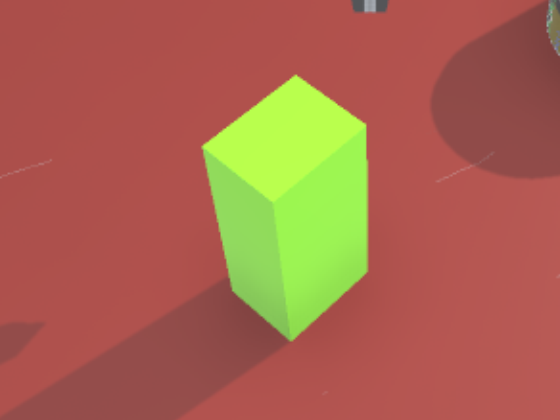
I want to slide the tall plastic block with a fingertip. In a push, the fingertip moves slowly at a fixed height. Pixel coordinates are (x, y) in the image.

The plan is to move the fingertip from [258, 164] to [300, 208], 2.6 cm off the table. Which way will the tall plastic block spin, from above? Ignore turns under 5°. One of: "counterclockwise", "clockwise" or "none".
clockwise
